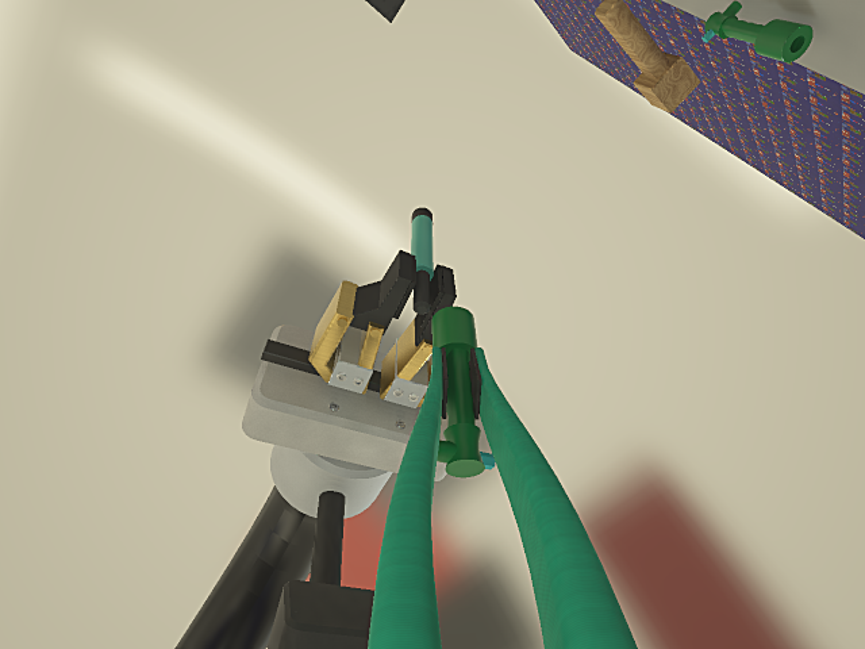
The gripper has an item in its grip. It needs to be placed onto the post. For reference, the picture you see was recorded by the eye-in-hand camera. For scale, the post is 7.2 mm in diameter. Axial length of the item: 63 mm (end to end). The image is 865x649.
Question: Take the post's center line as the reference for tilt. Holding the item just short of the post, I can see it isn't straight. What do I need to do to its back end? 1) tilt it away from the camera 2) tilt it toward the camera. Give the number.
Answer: 2
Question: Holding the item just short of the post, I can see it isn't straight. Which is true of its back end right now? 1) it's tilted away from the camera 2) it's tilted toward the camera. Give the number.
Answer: 1
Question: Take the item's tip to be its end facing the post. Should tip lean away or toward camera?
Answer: away
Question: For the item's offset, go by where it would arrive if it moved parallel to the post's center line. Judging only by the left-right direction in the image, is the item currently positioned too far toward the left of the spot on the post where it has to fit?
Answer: No
